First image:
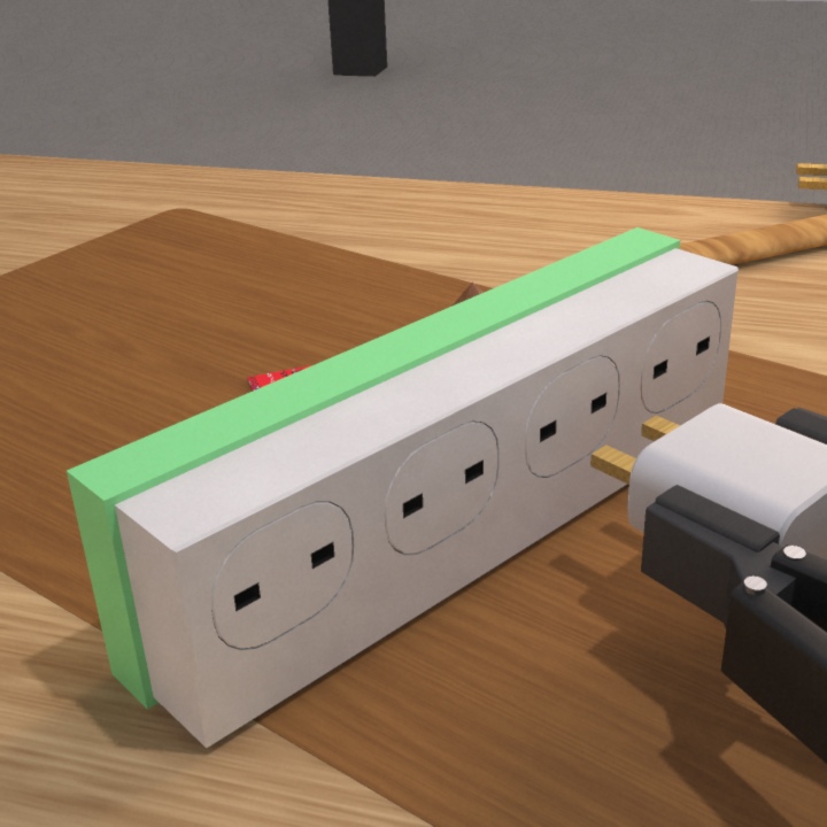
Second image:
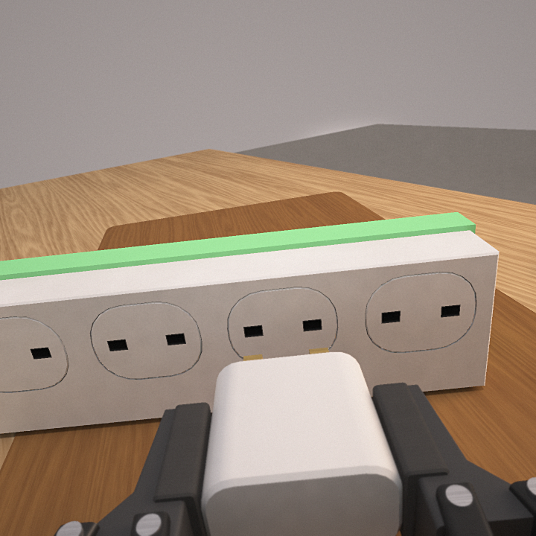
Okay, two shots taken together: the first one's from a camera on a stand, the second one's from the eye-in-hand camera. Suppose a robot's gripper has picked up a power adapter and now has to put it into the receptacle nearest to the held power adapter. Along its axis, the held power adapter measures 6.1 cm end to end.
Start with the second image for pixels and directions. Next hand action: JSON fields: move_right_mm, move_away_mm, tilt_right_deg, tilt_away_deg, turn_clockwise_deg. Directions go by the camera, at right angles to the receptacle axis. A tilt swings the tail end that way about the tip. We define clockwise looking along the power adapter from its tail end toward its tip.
{"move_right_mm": -0.1, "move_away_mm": -0.3, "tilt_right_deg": 0, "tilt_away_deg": 0, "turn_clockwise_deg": 0}
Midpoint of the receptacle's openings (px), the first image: (573, 417)
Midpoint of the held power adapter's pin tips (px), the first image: (622, 439)
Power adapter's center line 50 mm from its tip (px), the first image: (784, 512)
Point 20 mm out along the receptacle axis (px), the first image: (630, 442)
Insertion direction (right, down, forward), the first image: [-0.68, -0.35, 0.65]
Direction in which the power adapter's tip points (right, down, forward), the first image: [-0.68, -0.35, 0.65]
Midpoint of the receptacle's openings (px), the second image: (282, 328)
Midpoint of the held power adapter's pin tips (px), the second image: (286, 355)
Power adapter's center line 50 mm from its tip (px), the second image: (299, 478)
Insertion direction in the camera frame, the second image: [-0.02, -0.40, 0.92]
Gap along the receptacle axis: 17.4 mm
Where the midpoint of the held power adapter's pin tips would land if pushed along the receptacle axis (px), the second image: (283, 328)
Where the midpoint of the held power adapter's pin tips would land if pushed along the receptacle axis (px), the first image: (574, 417)
